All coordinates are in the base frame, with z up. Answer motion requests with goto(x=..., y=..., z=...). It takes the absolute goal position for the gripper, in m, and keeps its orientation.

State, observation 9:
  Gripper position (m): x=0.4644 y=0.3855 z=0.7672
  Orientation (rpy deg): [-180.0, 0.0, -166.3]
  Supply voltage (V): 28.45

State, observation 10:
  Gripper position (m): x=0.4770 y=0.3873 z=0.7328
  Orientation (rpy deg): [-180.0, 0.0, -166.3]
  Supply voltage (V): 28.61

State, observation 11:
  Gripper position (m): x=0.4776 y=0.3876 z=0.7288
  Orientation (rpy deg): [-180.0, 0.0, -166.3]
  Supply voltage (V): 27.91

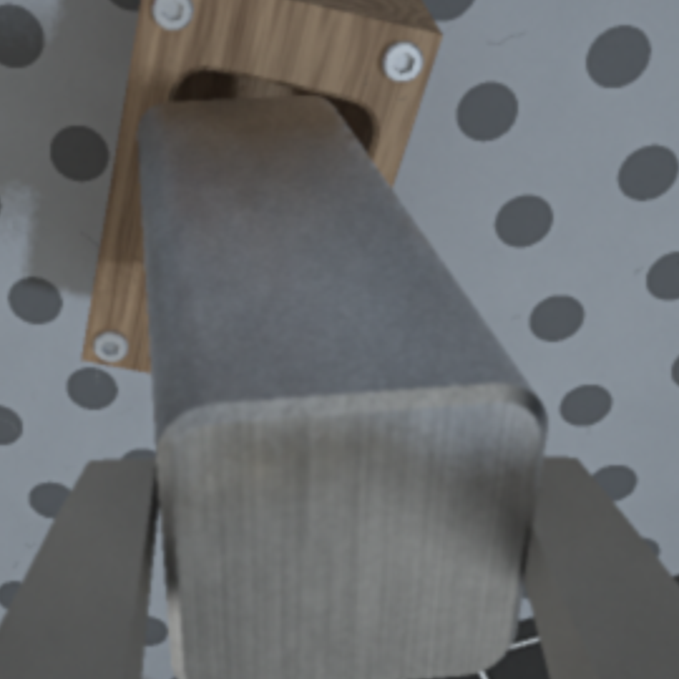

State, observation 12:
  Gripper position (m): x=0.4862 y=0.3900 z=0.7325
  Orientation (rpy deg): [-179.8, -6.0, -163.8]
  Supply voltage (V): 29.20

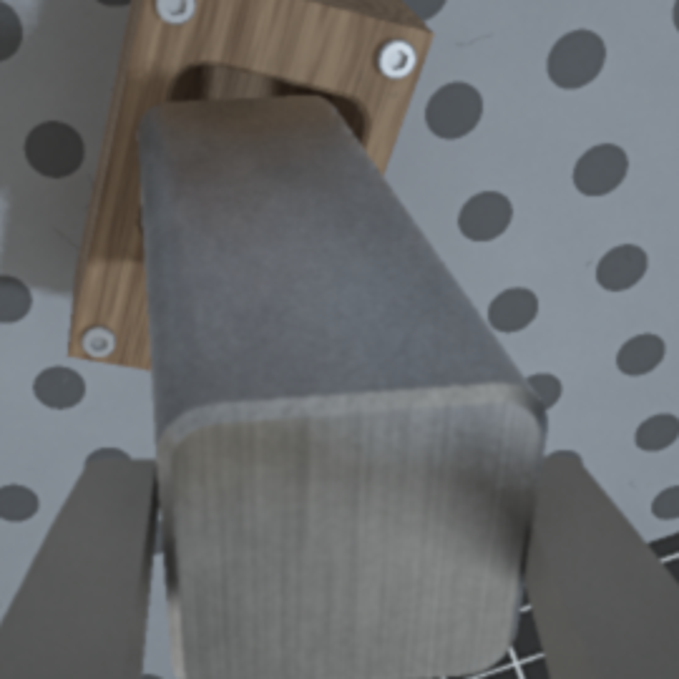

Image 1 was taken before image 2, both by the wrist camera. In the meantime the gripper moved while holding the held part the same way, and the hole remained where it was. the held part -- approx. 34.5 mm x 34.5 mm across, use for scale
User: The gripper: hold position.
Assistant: goto(x=0.4862, y=0.3900, z=0.7325)
